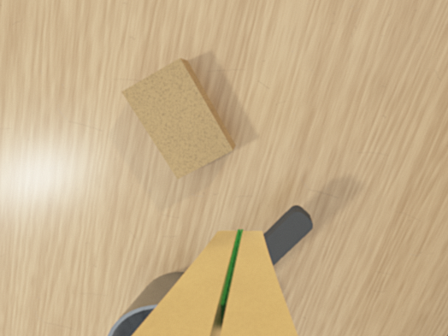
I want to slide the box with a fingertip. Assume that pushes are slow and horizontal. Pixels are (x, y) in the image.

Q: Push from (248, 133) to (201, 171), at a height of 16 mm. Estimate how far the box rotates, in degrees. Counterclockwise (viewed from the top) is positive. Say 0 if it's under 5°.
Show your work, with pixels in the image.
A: In the image, it goes mostly left.
The center of mass is at (182, 120).
The push's line passes below the center of mass.
Pushing left, below the center of mass, turns it clockwise.
Answer: -36
